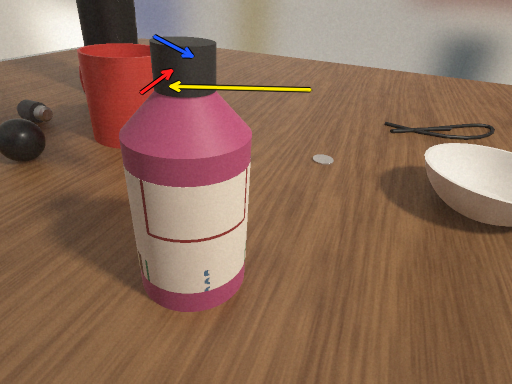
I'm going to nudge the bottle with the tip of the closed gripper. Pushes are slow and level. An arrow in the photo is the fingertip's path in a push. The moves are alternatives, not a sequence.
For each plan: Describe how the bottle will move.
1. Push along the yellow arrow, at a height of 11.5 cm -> It starts to tip over.
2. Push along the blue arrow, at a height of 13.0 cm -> It starts to tip over.
